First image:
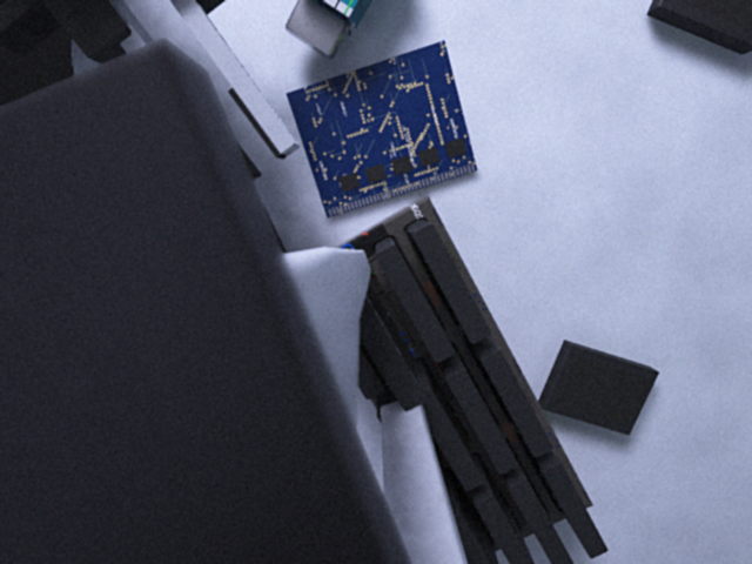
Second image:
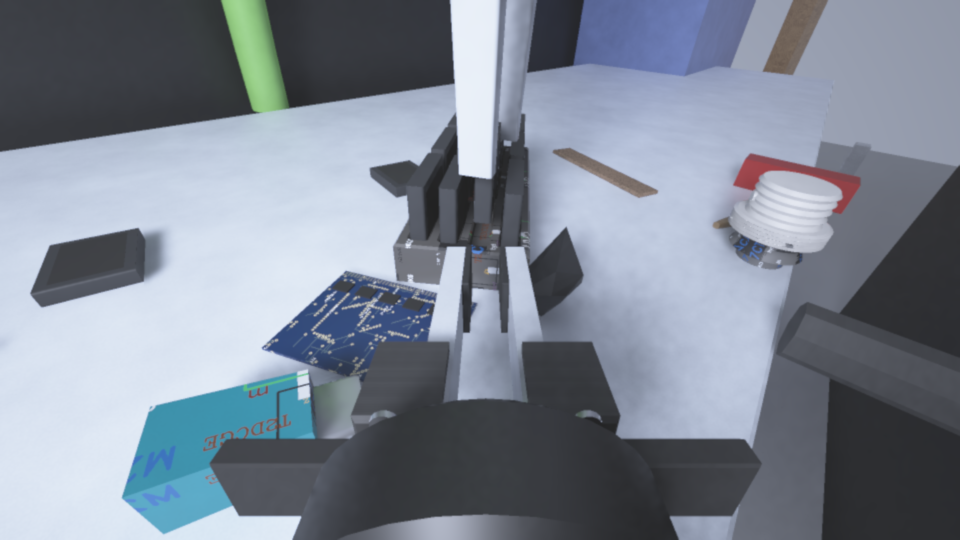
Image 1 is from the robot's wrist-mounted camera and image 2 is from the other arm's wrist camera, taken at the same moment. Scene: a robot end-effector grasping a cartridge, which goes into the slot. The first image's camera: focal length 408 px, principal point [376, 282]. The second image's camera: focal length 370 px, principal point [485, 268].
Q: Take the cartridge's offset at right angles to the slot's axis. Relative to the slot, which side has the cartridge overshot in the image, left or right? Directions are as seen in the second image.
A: Right

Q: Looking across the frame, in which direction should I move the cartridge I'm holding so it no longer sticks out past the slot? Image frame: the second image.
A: To the left.

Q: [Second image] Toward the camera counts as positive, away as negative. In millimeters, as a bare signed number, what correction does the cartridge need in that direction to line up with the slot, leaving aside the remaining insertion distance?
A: 2.2

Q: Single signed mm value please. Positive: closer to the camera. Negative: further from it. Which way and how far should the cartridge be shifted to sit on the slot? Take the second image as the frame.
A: 2.2

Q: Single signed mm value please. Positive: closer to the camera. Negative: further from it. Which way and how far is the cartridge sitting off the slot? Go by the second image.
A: -2.2

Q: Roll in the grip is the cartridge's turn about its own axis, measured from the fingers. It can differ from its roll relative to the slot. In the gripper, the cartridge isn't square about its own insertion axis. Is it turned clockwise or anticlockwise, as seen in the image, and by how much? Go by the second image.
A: anticlockwise, 9°

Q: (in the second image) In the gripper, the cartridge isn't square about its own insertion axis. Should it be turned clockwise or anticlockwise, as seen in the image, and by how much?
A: clockwise, 9°
